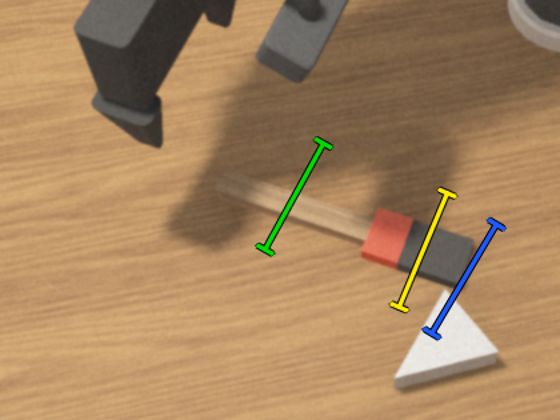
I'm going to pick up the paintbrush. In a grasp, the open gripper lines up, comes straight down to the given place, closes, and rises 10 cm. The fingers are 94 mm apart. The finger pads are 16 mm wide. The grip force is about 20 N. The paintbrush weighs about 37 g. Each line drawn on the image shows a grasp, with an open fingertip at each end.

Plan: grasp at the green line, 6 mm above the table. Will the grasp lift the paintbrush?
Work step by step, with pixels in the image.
Open fingertips: [265, 249] and [323, 143]
Way in: clear.
The fingers overlap it by 6 mm from their tips.
Width at the pads: 17 mm
Once gripped, the pads press on it head-on.
Weight: about 37 g
Center of mass: [359, 229], 54 mm horizontally from the middle of where it's gripped
The pads can hold that.
Answer: Yes
